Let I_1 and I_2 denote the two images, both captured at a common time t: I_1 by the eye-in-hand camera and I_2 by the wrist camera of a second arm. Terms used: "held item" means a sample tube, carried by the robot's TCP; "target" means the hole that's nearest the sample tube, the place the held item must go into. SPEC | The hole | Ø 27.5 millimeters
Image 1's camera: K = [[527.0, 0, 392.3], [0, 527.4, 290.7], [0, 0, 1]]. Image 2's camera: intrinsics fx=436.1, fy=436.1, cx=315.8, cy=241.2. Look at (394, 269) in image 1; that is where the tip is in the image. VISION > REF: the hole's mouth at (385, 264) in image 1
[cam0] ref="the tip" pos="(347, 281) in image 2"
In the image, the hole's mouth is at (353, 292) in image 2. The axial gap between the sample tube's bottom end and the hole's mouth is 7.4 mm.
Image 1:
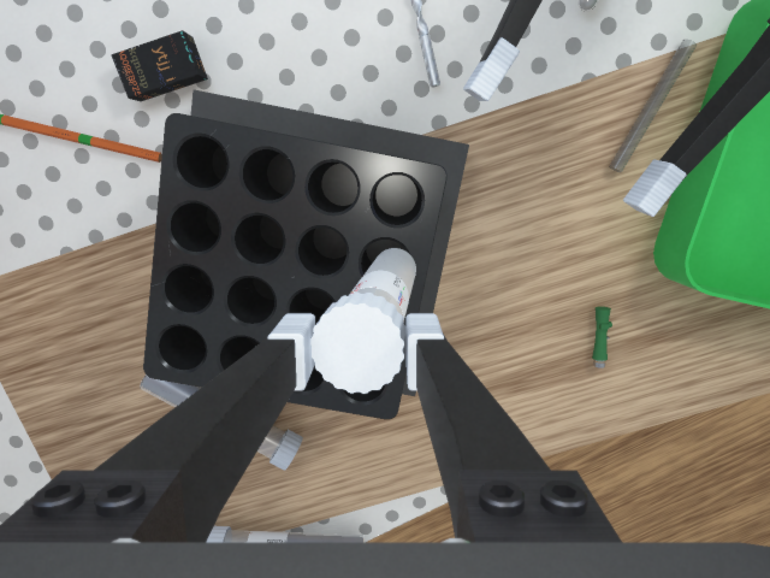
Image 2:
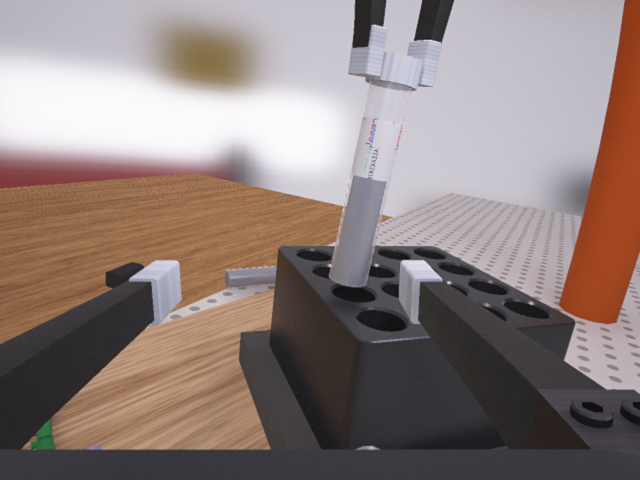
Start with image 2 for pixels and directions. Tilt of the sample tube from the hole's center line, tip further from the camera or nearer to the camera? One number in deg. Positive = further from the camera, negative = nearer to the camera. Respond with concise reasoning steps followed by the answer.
If it were straight, the sample tube would be seen about 69° from end-on
It's seen about 73° from end-on
Its back end leans 73 - 69 = 4° further from the camera, so its tip points nearer to the camera
Answer: -4

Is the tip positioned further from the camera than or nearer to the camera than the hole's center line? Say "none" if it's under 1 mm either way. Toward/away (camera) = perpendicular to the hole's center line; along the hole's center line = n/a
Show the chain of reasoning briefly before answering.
Tip at (347, 281), hole at (353, 292)
Gap along the axis ≈ 7.4 mm
Pushed straight in, it lands at (345, 292)
Its miss has a component of 1.4 px nearer to the camera
Scale that way ≈ 0.6 px/mm
Offset = 1.4 / 0.6 = 2.3 mm
Answer: Nearer

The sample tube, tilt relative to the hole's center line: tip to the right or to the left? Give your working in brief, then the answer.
Tip at (347, 281)
50 mm back along its center line: (364, 203)
If it were straight, that would be at (358, 203)
The difference has a component of 5.9 px to the right
At about 1.68 px/mm, that's 5.9 / 1.68 = 3.5 mm
Its back end leans asin(3.5 / 50) = 4° that way, so its tip points to the left
Answer: Left
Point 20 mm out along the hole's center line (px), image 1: (384, 270)
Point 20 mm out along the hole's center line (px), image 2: (358, 262)
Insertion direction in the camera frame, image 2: [-0.11, 0.95, 0.28]
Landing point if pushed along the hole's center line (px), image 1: (394, 266)

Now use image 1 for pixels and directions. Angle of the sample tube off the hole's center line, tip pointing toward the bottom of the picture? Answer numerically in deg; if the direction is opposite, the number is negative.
0
